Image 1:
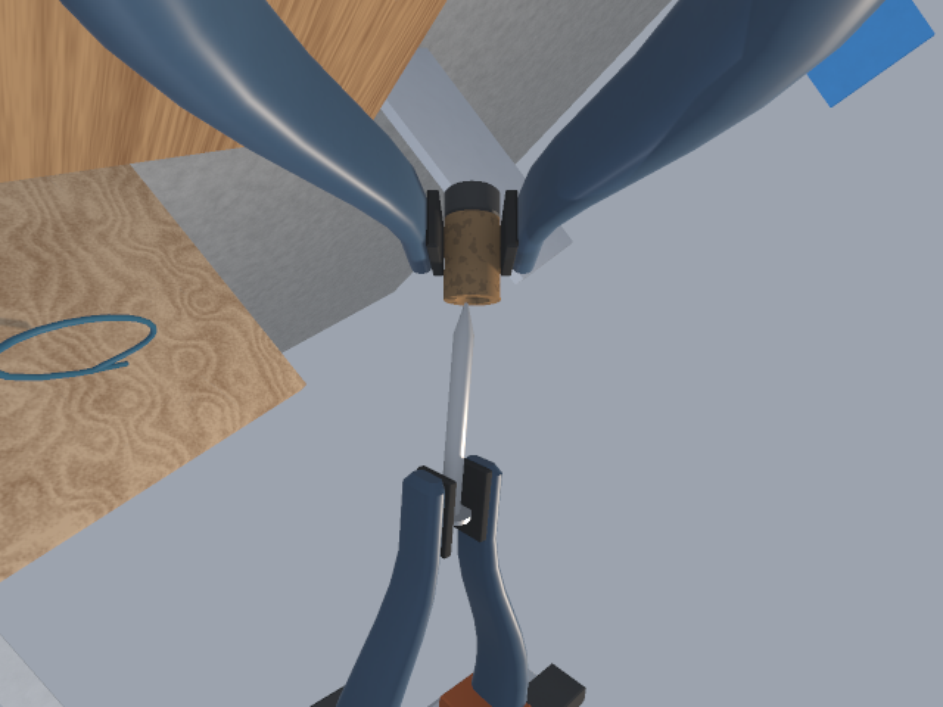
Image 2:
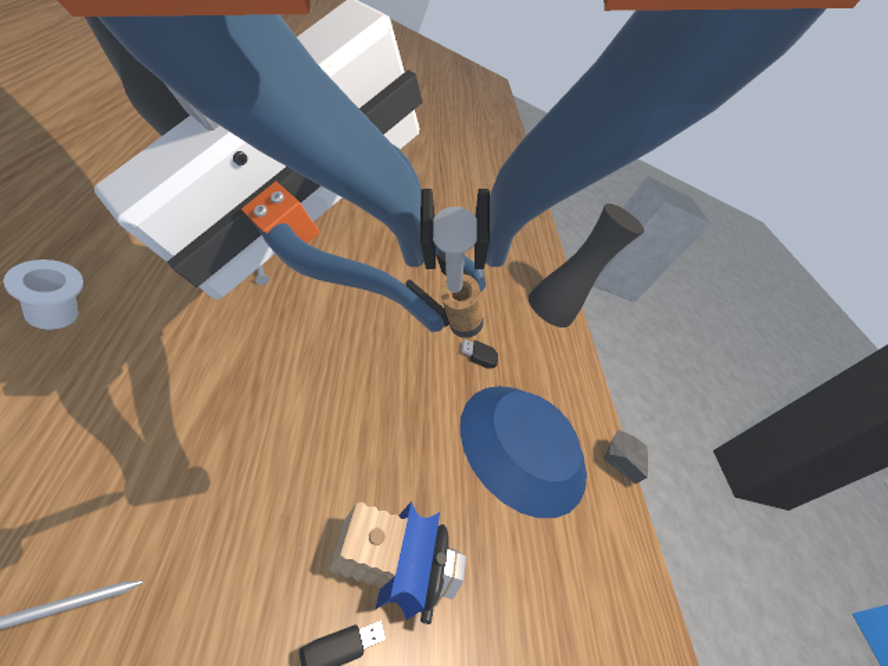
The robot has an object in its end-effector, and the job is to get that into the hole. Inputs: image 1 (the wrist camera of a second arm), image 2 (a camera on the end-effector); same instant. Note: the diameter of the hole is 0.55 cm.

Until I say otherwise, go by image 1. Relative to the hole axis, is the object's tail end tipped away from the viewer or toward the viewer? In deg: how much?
away, 14 degrees

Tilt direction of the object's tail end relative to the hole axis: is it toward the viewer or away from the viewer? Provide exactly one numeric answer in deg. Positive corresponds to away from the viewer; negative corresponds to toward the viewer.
14

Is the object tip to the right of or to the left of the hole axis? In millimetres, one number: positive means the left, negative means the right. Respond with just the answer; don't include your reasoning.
1.2

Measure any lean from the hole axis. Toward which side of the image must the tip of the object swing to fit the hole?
Left

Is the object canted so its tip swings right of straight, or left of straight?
Right

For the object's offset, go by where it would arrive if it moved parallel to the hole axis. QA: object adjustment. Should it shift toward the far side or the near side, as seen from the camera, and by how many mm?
Far side, 0.9 mm

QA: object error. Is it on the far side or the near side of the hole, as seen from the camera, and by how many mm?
Near side, 0.9 mm

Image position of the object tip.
(466,302)

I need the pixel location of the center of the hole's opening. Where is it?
(472,300)

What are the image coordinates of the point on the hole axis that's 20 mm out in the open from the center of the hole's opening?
(472,394)

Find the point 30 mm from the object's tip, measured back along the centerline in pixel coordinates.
(455,438)

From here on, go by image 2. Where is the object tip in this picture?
(454,291)

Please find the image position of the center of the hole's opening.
(459,291)

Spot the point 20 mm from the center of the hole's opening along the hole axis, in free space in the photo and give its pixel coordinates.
(452,256)

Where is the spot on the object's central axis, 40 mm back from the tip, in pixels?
(454,244)

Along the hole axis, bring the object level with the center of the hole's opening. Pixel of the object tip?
(455,292)

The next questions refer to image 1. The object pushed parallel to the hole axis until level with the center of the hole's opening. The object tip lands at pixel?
(466,299)

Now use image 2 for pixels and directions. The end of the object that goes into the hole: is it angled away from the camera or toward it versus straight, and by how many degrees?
Away from the camera, 14°
